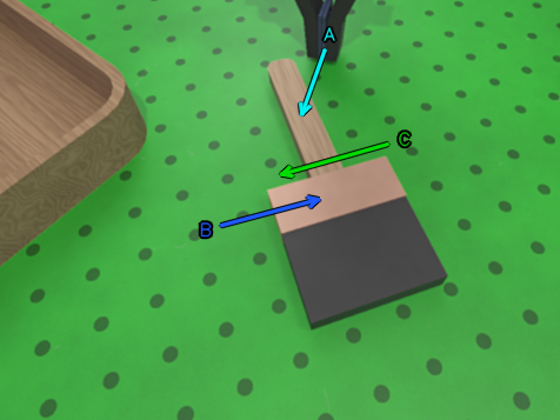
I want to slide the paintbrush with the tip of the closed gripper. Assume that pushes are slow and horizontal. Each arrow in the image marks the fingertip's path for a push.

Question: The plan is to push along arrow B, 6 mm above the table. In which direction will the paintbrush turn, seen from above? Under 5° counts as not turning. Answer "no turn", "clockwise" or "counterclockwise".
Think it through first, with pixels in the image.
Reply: The push goes from [221, 225] to [318, 199].
In the image, it goes mostly right.
The center of mass is at [333, 193].
The push's line passes through the center of mass.
Pushing right, through the center of mass, slides it with almost no turn.
Answer: no turn
